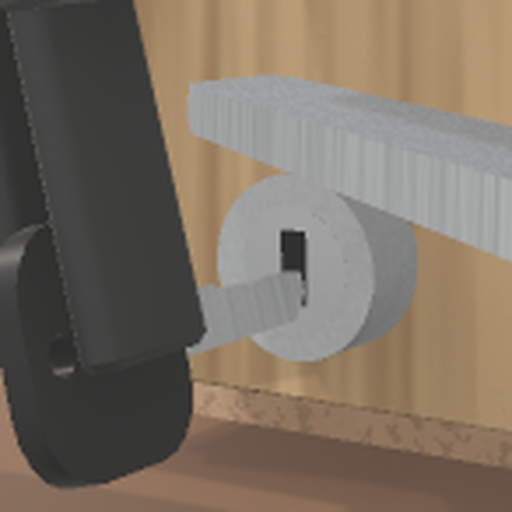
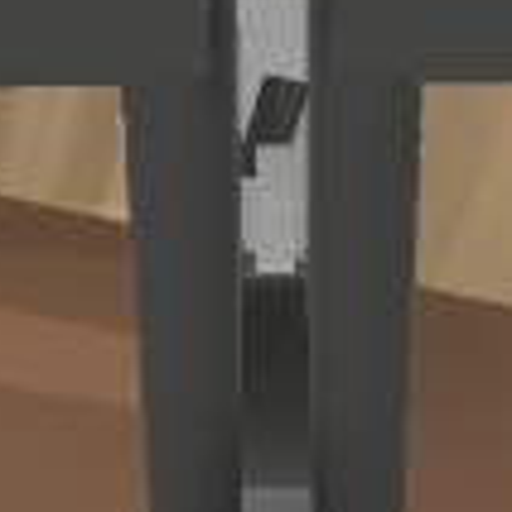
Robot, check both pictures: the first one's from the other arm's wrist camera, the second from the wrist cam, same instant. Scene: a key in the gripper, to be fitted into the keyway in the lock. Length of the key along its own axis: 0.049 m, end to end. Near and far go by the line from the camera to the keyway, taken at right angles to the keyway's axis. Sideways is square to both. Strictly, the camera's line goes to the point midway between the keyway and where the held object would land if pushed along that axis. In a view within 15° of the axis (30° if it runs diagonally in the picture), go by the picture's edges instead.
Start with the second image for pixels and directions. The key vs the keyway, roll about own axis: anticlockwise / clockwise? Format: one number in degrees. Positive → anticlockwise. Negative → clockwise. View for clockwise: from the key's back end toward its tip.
15.6

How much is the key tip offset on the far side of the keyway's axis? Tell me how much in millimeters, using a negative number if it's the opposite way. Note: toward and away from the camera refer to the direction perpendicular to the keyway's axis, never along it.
1.7

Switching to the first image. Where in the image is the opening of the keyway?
(293, 267)

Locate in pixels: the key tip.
(293, 284)

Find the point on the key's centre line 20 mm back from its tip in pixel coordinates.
(192, 315)

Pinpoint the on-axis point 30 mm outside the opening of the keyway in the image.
(137, 314)

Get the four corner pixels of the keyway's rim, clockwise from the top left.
(281, 228), (306, 231), (306, 306), (281, 303)

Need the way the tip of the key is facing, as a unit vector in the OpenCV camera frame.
[0.57, 0.05, 0.82]

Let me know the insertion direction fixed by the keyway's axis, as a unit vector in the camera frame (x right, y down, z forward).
[0.57, 0.05, 0.82]

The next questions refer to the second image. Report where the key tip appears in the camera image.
(275, 159)

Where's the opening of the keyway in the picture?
(271, 129)

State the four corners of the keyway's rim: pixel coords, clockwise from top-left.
(264, 72), (311, 83), (279, 184), (233, 173)

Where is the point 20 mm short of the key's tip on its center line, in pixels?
(276, 342)

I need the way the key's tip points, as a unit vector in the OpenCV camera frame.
[-0.01, -0.70, 0.72]

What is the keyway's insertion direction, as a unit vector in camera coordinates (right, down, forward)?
[-0.01, -0.70, 0.72]

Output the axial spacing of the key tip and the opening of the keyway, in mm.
1.1

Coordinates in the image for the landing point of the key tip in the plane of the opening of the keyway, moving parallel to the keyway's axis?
(275, 150)

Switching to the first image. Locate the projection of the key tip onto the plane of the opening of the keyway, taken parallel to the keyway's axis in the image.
(298, 282)
